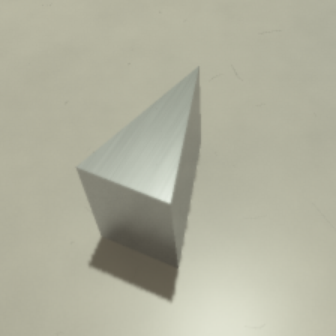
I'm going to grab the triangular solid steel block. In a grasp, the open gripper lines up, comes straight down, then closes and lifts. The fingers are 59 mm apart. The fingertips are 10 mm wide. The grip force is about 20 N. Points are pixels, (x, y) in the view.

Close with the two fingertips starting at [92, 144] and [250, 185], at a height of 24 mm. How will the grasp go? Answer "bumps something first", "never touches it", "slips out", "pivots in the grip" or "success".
success
